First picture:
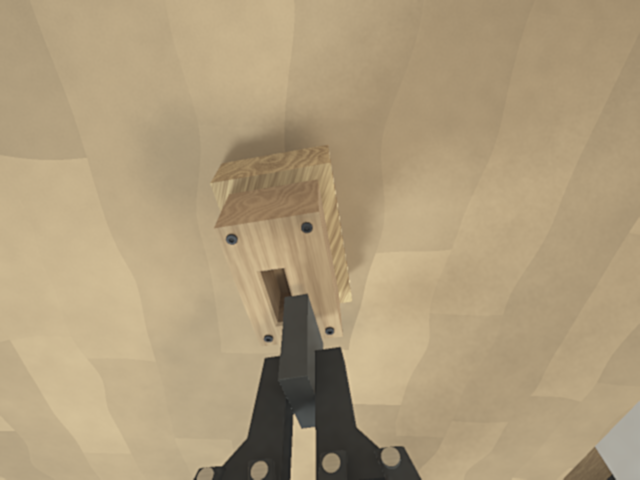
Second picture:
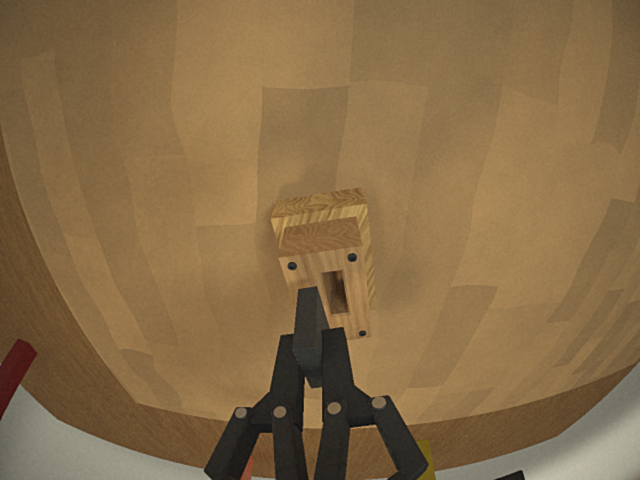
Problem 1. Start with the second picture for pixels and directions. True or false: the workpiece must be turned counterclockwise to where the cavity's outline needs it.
False

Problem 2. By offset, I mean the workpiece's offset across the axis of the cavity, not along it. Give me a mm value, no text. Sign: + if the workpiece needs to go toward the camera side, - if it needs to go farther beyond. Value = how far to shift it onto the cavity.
-1.6

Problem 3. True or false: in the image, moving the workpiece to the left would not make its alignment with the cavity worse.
False

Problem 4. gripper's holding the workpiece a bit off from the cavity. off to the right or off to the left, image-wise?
to the left

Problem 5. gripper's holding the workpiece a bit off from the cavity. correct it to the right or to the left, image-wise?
to the right
